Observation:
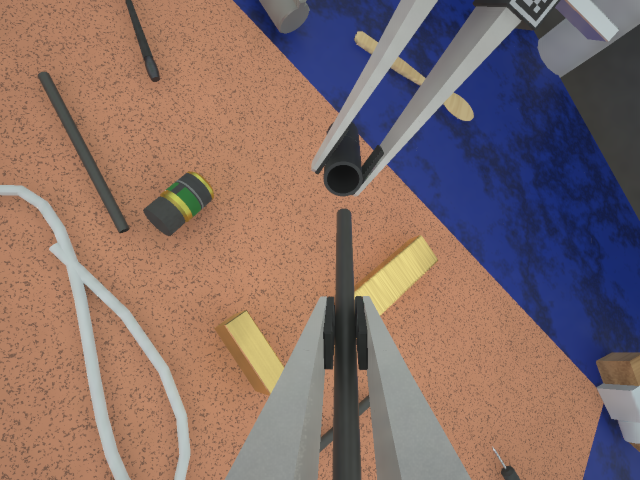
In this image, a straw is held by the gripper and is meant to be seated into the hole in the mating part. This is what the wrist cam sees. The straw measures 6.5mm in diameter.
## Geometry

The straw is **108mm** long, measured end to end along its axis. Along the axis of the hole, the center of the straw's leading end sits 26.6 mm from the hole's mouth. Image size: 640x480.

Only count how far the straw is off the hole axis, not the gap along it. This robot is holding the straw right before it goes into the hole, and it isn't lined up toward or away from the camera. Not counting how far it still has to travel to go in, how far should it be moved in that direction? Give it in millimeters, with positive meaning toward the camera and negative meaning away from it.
+2.8 mm

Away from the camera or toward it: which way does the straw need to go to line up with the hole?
toward

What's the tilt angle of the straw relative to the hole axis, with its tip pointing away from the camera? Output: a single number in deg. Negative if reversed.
0
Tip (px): [343, 214]
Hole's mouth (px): [343, 179]
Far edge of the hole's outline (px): [343, 193]
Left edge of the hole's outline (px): [326, 179]
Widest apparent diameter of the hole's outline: 32 px
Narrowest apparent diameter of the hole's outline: 29 px
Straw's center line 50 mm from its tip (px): [344, 297]
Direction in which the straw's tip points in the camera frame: [0.04, -0.61, 0.79]
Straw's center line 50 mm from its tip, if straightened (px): [345, 297]
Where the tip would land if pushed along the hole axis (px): [343, 184]
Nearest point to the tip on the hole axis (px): [343, 209]
